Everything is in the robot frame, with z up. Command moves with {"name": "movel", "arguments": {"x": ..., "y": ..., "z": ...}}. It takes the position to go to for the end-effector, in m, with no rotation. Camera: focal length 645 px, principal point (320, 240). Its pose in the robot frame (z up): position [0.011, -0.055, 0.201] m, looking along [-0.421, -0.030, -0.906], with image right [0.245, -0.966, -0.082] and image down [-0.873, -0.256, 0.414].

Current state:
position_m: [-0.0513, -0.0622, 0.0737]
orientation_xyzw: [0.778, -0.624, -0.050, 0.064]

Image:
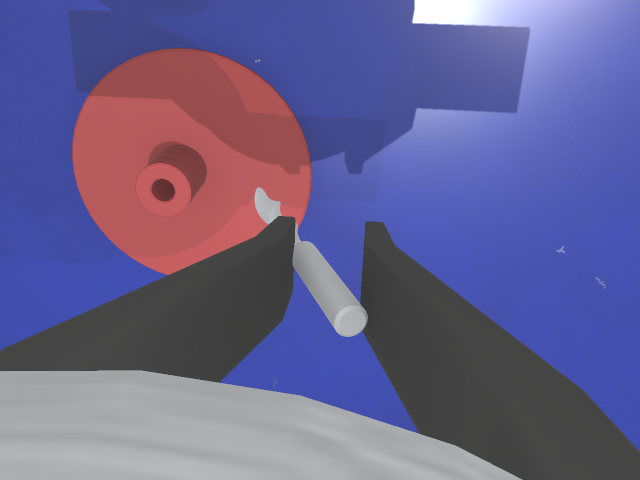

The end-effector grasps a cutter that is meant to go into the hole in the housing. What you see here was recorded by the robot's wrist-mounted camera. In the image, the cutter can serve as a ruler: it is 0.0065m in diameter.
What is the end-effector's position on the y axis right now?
-0.0622
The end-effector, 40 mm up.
{"name": "movel", "arguments": {"x": -0.0513, "y": -0.0622, "z": 0.1137}}
